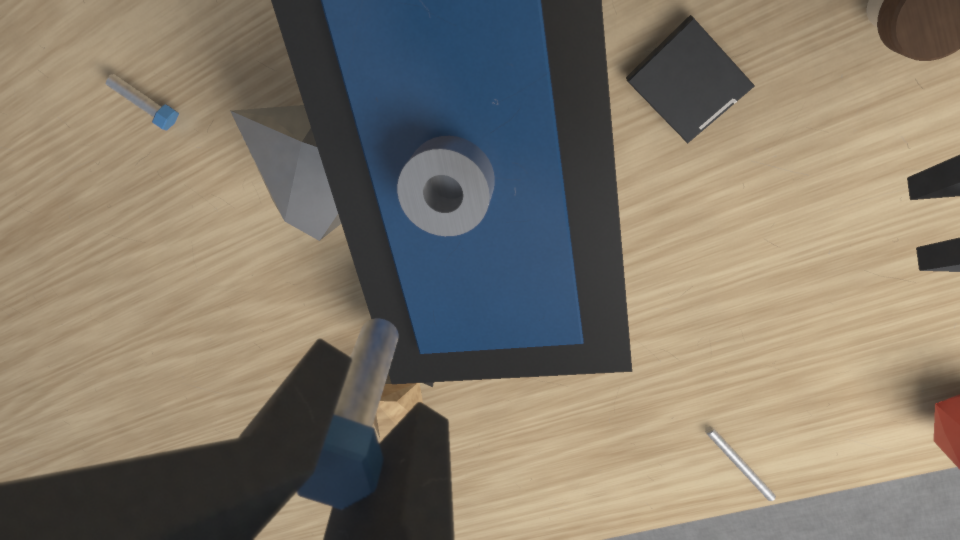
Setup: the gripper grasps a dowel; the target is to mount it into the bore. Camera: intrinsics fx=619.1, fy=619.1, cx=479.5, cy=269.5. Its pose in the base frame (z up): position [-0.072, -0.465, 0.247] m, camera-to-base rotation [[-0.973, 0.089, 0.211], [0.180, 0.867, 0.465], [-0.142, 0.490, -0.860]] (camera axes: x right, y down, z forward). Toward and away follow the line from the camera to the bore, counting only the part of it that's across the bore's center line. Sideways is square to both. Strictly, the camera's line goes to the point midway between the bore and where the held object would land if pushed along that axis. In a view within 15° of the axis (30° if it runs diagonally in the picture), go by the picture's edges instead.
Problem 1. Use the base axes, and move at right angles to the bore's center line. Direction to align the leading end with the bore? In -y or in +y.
-y
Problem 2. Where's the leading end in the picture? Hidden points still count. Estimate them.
[380, 331]
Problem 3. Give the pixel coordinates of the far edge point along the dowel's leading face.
[375, 342]
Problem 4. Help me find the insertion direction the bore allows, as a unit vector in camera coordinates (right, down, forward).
[0.14, -0.49, 0.86]
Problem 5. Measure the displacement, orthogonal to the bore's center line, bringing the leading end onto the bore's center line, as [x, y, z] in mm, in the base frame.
[-5.4, -8.7, 0.0]
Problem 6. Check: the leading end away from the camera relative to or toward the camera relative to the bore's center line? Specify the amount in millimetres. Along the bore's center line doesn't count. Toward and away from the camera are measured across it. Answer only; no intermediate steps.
away, 10.2 mm
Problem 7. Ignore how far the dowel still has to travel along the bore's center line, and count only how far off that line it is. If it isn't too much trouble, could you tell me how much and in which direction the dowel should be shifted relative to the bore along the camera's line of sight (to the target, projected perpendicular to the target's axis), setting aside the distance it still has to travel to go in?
10.2 mm toward the camera
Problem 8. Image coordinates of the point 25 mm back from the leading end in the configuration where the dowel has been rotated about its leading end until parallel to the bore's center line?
[322, 451]
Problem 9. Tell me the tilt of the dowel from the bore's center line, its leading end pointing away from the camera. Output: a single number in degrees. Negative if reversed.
3
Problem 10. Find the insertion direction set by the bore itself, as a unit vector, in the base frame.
[0.00, 0.00, -1.00]
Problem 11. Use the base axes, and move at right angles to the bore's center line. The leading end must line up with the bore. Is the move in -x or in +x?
-x
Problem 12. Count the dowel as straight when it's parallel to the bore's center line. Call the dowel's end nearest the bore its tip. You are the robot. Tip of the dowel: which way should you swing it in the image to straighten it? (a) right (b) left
a
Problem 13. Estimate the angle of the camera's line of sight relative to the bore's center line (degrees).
25°
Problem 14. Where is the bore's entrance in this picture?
[443, 194]
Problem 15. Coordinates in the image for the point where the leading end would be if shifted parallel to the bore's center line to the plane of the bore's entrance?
[426, 237]
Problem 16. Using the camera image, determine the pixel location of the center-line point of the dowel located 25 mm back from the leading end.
[339, 451]
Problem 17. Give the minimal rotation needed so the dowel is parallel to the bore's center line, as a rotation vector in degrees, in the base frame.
[0, 5, 0]
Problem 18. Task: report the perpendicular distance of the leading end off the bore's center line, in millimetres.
10.2 mm
